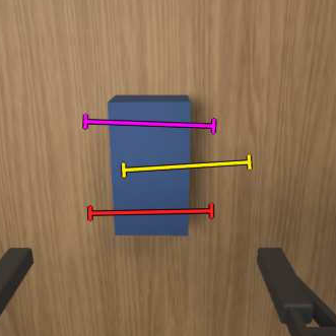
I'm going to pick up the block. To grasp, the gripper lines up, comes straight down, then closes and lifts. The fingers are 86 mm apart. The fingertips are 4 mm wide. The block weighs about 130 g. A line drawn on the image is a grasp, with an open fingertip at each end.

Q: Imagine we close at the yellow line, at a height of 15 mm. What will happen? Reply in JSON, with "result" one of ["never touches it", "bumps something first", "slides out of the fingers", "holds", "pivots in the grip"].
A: {"result": "bumps something first"}
